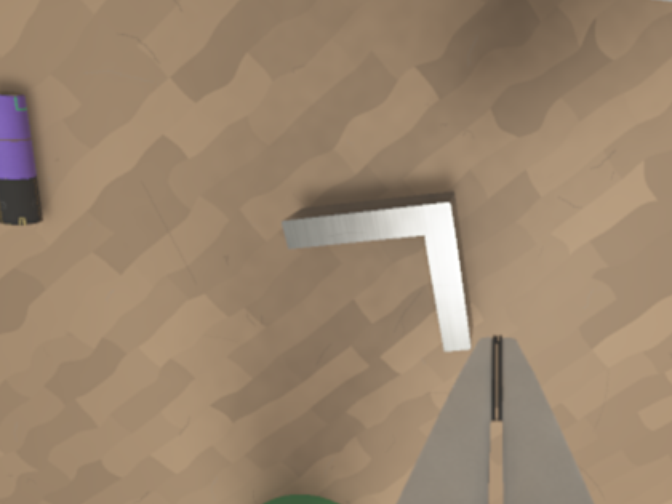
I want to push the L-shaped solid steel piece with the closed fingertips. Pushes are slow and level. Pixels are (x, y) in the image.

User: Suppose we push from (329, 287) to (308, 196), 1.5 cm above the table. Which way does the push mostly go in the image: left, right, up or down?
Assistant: up

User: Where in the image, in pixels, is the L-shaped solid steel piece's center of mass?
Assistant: (408, 248)

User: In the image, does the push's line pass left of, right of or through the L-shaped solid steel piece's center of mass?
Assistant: Left of it

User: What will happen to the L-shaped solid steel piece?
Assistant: It slides, and turns clockwise by about 20° (seen from above).
